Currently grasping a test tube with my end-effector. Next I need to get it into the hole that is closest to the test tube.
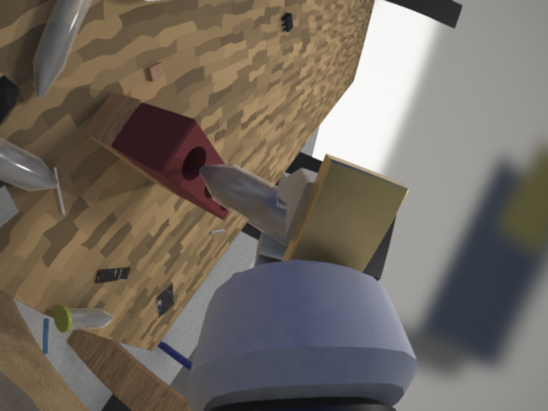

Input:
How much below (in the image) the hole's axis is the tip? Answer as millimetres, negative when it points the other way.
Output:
1.4

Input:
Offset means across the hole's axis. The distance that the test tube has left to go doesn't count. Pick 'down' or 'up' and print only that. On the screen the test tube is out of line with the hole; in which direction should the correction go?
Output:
up

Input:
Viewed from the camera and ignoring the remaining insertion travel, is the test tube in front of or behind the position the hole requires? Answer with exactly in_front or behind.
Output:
in_front

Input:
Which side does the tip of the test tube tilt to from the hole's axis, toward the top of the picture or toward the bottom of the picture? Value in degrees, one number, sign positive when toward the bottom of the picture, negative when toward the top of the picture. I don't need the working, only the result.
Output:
-3.7

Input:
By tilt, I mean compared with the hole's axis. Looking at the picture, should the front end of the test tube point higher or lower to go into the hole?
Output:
lower

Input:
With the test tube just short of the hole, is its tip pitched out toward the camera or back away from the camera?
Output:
Back away from the camera

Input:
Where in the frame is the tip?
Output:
(202, 169)

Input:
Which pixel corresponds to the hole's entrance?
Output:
(194, 163)

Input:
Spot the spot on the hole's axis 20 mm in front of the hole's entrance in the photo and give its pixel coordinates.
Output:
(214, 173)

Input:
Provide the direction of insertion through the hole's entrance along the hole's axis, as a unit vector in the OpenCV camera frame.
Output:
[-0.88, -0.42, 0.23]

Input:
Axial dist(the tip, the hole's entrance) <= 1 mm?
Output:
no

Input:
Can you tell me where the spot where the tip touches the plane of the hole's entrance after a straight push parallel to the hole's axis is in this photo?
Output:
(191, 164)
